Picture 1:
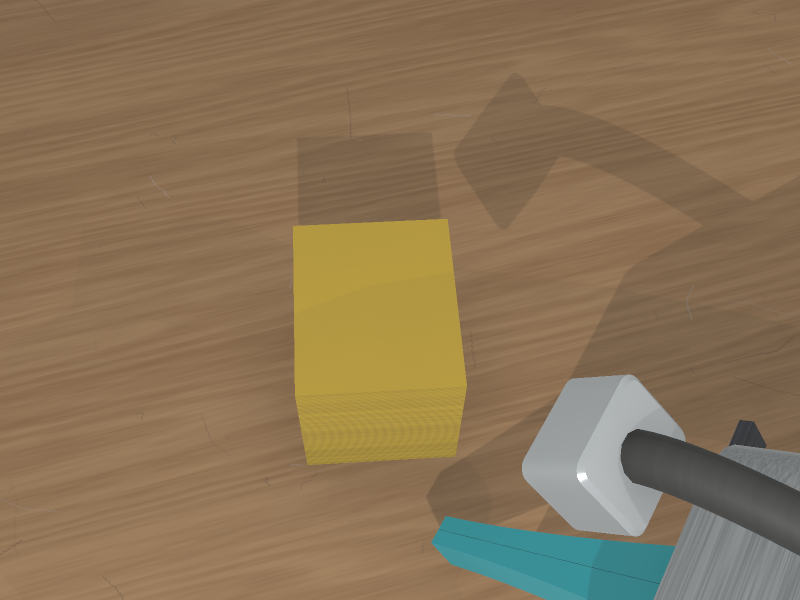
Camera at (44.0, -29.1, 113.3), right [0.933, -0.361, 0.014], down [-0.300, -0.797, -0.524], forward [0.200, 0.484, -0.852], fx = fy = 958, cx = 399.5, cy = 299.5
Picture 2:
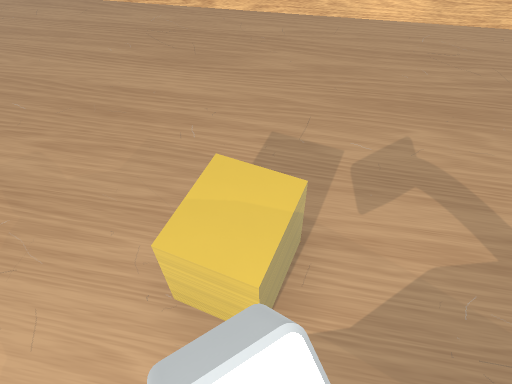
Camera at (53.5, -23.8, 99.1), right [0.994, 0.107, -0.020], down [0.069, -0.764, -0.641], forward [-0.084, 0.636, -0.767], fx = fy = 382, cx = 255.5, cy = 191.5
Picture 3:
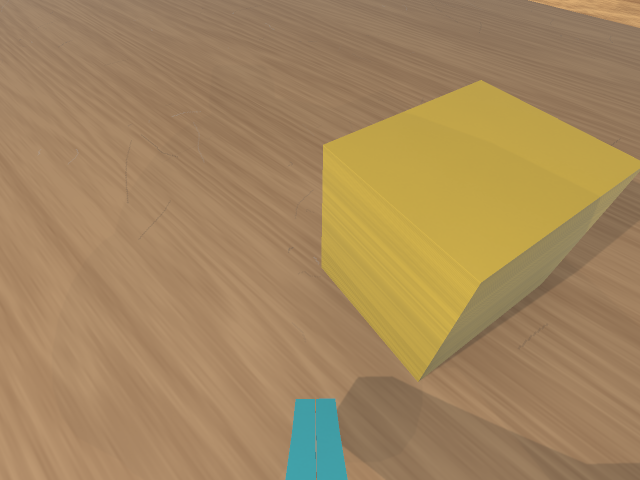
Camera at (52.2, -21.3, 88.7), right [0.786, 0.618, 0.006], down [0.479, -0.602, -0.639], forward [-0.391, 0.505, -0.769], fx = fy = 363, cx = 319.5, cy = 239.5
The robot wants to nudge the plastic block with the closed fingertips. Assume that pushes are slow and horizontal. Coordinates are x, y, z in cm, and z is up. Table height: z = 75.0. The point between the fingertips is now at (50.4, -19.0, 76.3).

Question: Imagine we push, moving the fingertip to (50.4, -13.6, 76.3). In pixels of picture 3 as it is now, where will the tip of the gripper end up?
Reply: (403, 299)

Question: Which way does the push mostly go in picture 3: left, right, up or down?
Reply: up

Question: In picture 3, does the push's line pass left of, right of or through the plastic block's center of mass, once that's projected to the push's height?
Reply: Through it

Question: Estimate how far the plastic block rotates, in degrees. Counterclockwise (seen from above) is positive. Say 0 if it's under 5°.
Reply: 0
